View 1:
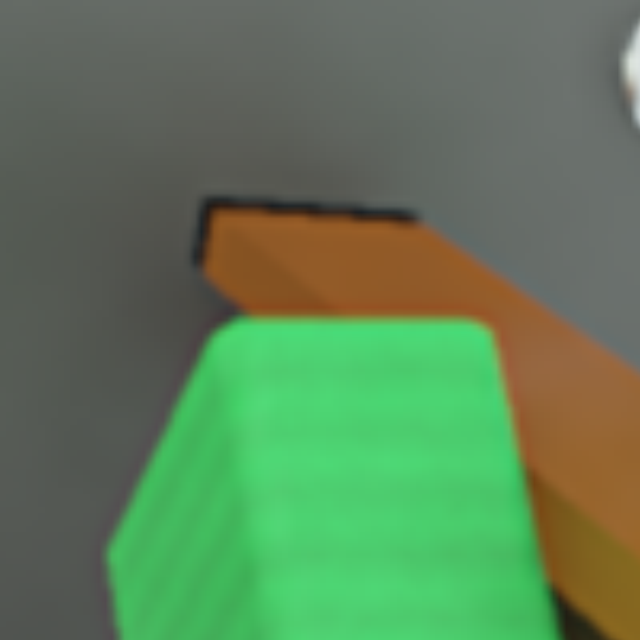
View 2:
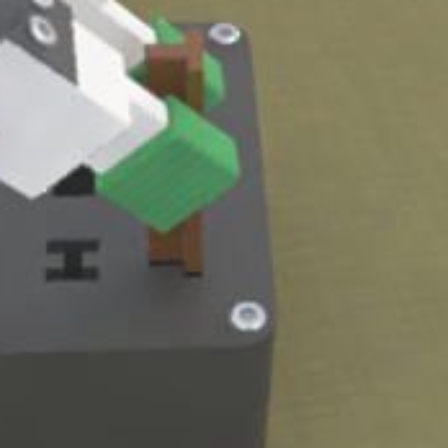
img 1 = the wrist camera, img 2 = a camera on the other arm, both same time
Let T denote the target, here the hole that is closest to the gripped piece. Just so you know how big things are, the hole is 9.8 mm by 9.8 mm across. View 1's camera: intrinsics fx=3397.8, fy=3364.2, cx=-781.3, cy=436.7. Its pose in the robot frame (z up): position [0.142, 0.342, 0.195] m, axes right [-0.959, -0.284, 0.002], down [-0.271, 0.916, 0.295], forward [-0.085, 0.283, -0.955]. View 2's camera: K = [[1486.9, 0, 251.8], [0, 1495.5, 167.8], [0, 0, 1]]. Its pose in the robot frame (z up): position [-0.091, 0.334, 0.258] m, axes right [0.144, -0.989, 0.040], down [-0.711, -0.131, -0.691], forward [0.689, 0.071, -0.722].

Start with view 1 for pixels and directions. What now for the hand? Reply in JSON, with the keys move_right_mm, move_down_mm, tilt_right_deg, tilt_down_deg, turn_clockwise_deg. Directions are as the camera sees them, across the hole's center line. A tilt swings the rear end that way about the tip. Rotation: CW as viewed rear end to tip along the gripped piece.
{"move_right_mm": 0.0, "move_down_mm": -0.1, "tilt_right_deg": 0, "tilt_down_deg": 0, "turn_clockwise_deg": 0}
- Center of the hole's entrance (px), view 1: (292, 309)
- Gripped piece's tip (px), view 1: (300, 318)
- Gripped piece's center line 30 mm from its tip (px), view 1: (554, 535)
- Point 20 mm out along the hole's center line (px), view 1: (447, 439)
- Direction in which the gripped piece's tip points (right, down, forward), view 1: [0.00, -0.30, 0.95]
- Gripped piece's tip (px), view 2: (174, 253)
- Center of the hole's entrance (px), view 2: (175, 257)
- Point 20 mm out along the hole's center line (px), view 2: (175, 183)
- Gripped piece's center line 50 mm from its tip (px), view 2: (174, 50)
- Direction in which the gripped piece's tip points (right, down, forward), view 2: [-0.04, 0.69, 0.72]
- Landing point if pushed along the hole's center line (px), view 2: (174, 257)
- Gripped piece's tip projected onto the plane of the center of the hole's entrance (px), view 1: (292, 311)
